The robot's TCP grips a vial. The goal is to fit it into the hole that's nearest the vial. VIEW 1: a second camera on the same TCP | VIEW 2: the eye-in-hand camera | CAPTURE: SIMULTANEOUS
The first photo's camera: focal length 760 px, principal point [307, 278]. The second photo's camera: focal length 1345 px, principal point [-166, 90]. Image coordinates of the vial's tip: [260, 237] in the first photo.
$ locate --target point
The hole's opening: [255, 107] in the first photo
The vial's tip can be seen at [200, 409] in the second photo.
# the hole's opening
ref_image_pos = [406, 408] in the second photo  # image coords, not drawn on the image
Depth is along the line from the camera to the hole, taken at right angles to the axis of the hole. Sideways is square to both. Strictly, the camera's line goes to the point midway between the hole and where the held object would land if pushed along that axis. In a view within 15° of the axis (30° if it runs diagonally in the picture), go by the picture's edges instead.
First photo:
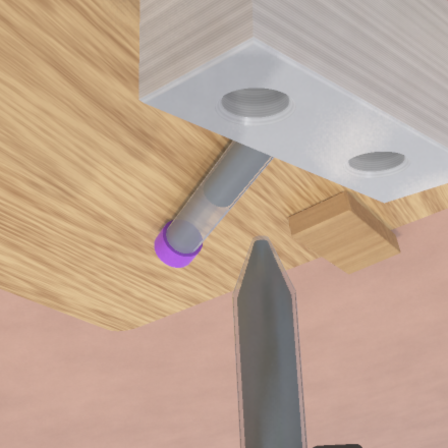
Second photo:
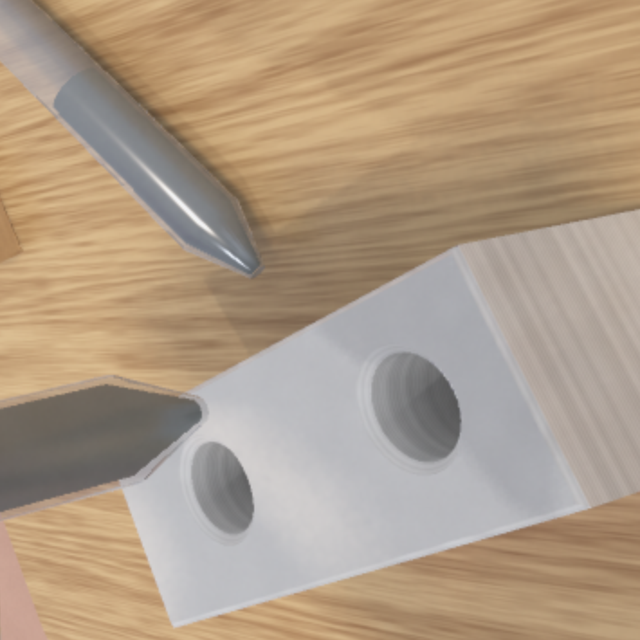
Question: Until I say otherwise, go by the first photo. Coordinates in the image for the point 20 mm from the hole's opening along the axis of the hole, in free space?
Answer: [258, 205]
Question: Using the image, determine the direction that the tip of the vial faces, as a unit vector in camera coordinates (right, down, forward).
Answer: [-0.07, -0.97, 0.22]
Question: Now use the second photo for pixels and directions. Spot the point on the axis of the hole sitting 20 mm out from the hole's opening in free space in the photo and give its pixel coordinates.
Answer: [281, 442]
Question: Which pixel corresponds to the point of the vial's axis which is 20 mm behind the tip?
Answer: [58, 445]
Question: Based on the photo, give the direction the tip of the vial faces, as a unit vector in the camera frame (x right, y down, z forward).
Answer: [0.91, -0.11, 0.39]
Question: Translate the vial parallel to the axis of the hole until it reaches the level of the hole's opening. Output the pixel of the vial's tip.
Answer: [343, 374]
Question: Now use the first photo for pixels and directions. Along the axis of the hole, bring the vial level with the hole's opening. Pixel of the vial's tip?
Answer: [257, 130]
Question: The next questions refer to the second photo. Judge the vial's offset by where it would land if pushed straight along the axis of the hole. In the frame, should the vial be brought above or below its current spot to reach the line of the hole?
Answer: Below
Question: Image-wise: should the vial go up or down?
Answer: Down
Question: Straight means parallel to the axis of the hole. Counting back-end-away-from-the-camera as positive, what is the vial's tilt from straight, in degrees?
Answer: 2.5 degrees
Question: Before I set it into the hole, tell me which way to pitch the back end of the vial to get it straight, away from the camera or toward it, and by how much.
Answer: Toward the camera by 2.5°
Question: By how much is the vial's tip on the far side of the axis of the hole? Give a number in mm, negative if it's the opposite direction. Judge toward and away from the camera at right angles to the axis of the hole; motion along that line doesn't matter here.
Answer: +8
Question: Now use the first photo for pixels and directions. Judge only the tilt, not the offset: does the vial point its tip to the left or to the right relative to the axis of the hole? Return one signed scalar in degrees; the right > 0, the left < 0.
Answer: -1.8
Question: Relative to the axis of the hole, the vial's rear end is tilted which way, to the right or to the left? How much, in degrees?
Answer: right, 1.8°
